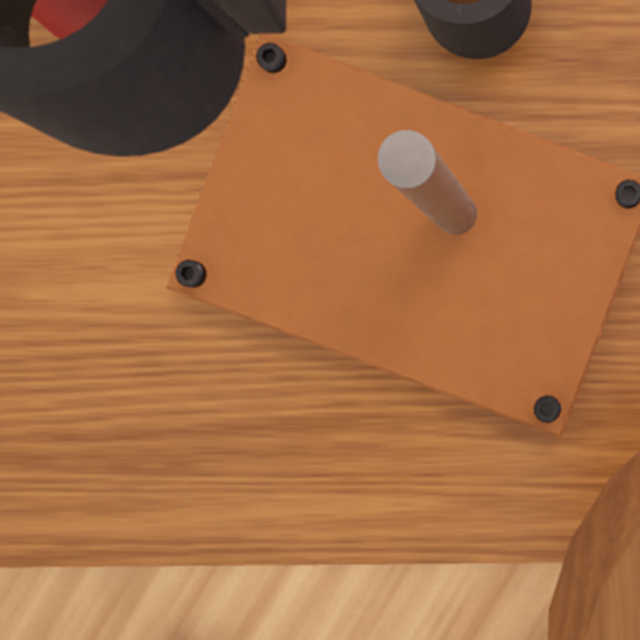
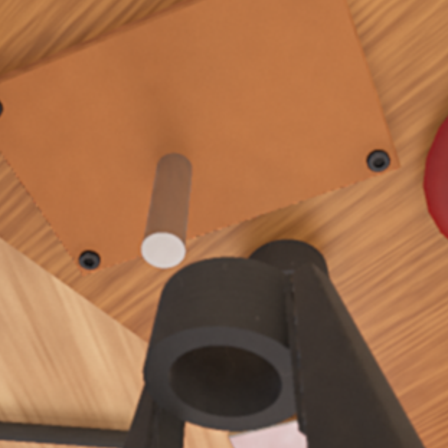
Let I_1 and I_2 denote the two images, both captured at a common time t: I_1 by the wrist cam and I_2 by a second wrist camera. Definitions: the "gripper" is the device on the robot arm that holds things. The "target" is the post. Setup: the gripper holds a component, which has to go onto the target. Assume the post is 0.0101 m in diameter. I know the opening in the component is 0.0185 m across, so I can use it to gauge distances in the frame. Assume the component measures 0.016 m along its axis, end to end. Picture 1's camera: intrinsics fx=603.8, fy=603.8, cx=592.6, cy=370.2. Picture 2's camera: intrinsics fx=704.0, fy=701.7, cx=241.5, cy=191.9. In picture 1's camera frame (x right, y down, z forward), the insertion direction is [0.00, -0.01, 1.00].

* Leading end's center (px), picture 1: (120, 39)
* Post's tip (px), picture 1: (406, 159)
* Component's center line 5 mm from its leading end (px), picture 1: (89, 13)
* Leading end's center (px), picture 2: (234, 310)
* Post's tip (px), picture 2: (163, 250)
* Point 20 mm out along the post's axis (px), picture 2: (155, 307)
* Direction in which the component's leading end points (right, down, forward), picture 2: [0.08, -0.61, 0.79]
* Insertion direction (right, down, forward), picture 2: [-0.01, -0.53, 0.85]
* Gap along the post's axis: 36.5 mm
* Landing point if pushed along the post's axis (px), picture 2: (233, 200)
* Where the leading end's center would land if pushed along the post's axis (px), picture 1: (284, 152)
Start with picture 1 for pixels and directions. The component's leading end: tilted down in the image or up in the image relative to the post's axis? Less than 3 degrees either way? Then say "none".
none
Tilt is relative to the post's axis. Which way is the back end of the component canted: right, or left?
It's canted right.
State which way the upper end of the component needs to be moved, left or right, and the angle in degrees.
Left, 8 degrees
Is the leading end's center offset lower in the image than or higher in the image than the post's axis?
Higher
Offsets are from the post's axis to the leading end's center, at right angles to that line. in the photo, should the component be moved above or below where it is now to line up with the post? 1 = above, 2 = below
2
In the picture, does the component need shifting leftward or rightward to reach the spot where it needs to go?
It needs shifting rightward.
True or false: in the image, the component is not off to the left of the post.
False
